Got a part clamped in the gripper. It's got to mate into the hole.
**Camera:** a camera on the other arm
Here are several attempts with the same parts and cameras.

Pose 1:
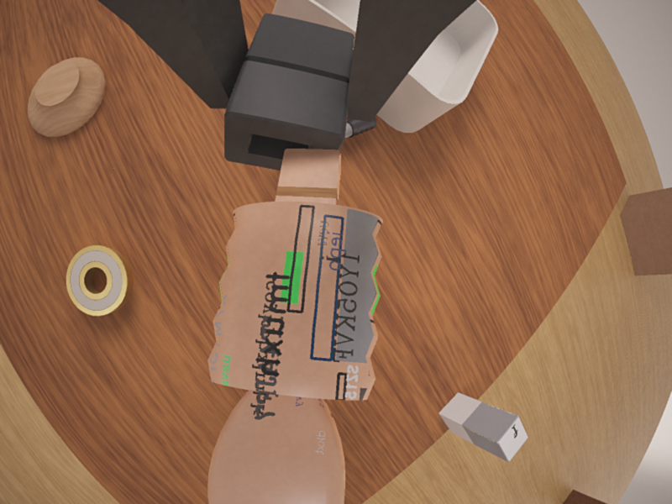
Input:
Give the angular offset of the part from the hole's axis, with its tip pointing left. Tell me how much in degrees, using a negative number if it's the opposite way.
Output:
-0.1
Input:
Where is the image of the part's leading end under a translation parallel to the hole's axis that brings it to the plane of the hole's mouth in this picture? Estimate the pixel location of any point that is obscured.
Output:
x=314, y=155

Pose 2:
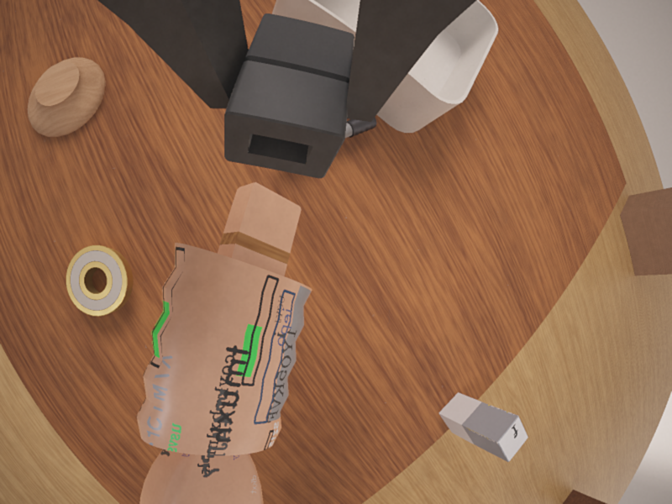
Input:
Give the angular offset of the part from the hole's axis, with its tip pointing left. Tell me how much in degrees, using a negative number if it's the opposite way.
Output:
-6.1
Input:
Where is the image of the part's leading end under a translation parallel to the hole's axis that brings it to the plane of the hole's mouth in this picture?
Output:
x=280, y=144

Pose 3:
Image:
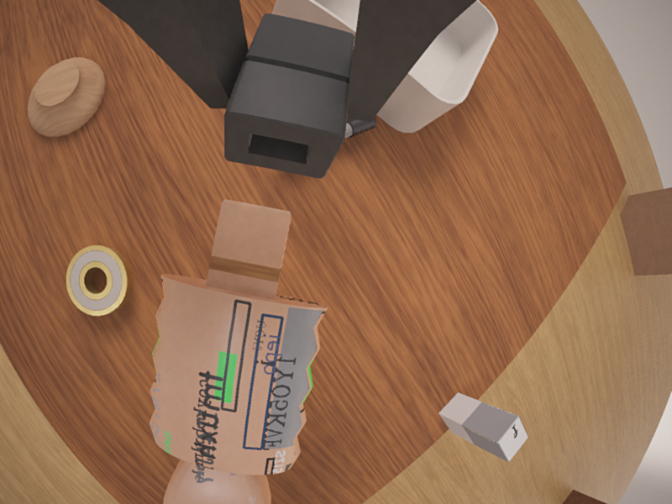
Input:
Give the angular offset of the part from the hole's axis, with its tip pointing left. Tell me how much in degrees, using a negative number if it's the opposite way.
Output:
-1.7
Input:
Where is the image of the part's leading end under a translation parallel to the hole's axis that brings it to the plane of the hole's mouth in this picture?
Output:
x=275, y=127

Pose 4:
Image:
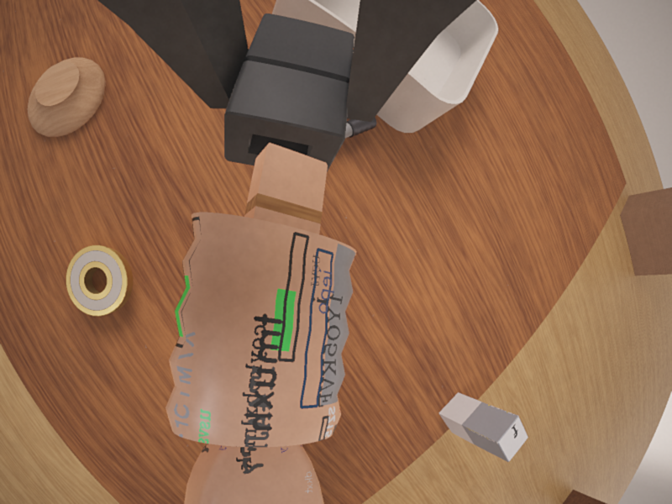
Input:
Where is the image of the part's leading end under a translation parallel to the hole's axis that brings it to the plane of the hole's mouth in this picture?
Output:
x=297, y=126

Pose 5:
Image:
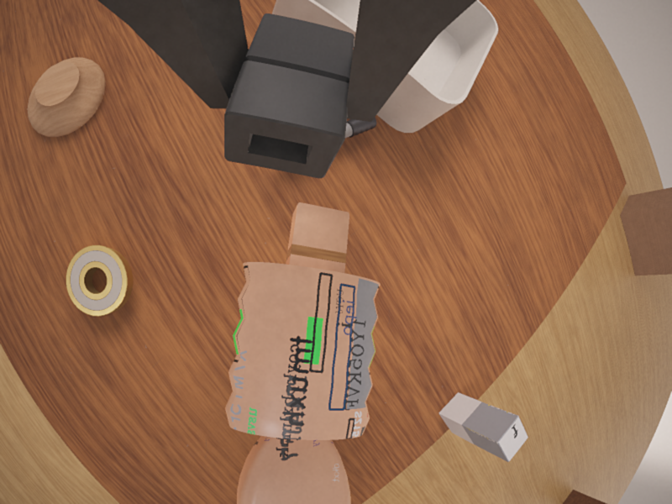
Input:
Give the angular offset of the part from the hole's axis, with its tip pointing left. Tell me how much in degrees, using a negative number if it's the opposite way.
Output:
-0.2
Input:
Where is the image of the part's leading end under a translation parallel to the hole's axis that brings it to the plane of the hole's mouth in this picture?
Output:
x=325, y=175

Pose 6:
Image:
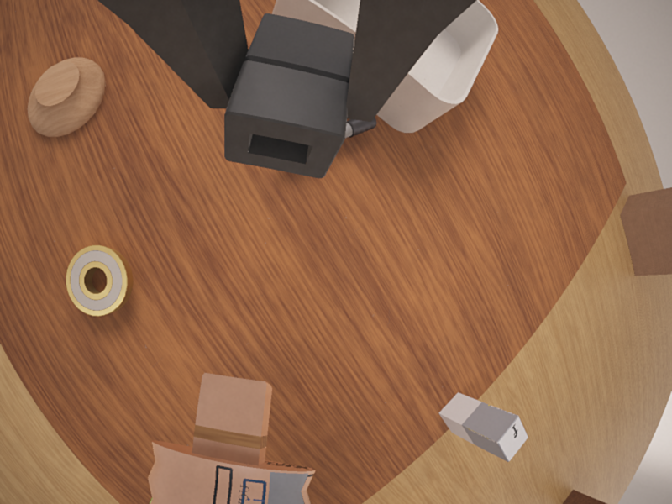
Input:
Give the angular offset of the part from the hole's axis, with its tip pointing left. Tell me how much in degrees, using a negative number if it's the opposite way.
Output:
-2.1
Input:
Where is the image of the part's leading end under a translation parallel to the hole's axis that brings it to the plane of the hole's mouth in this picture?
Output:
x=273, y=151

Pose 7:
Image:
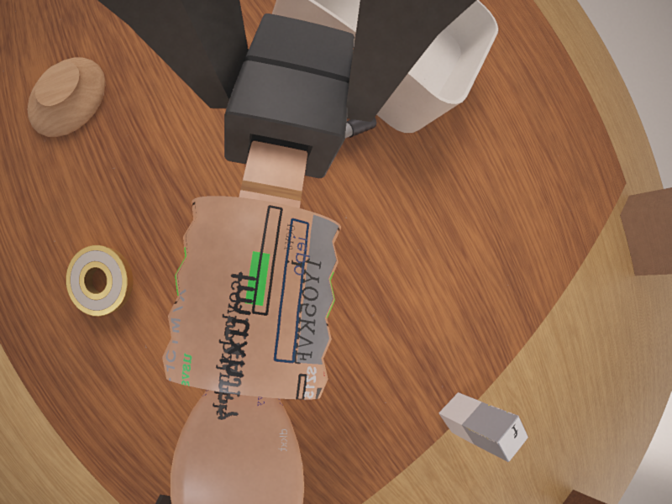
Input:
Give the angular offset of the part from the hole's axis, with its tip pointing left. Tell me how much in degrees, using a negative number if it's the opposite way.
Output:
0.0
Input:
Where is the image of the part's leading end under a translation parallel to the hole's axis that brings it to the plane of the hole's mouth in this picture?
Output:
x=279, y=149

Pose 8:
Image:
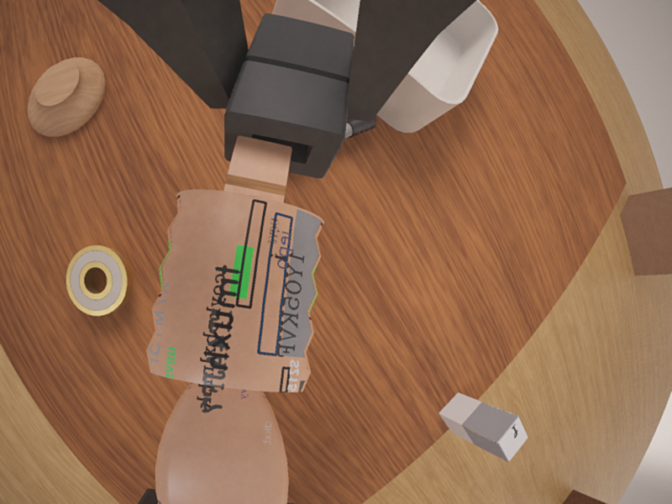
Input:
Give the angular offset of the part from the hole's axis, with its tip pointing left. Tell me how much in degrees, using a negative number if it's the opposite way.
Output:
0.5
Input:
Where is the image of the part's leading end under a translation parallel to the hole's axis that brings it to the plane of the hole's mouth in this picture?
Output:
x=263, y=147
